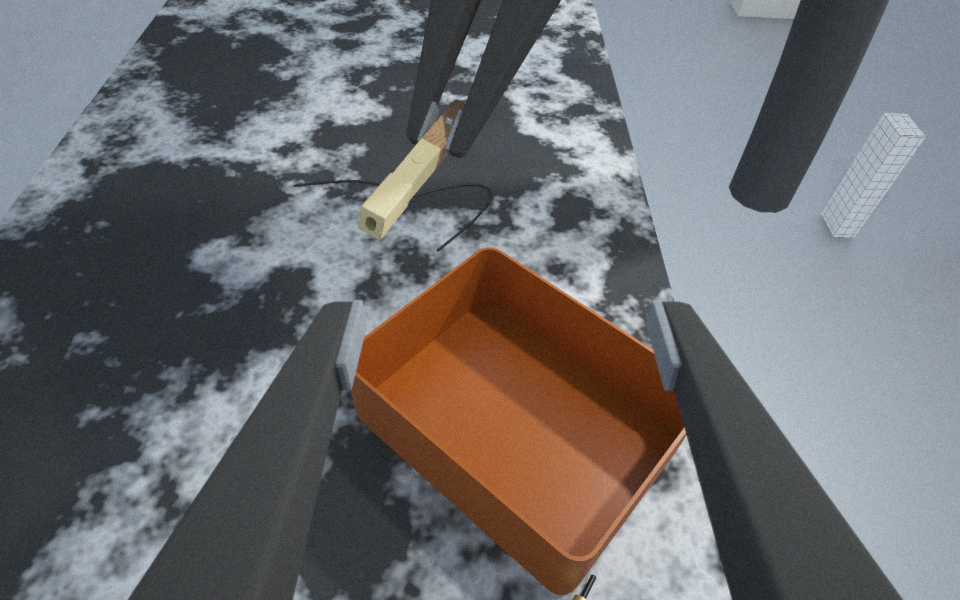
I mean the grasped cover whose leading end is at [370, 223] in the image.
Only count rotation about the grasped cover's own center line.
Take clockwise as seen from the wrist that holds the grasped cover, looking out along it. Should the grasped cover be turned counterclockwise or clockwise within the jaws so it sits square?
clockwise
